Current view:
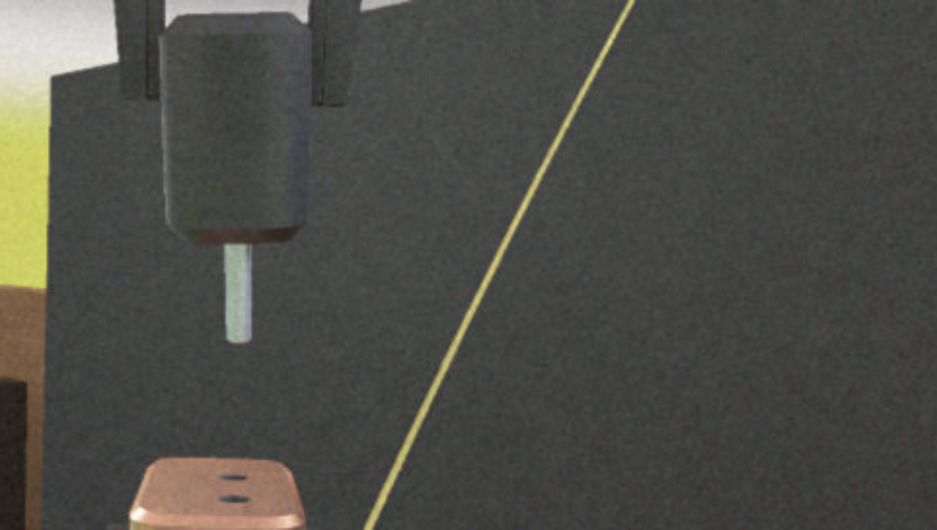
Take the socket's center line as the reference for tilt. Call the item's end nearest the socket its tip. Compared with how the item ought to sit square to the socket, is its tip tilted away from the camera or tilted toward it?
Away from the camera

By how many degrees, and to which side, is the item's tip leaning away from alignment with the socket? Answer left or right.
3 degrees, right

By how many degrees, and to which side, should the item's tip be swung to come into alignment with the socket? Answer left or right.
3 degrees, left
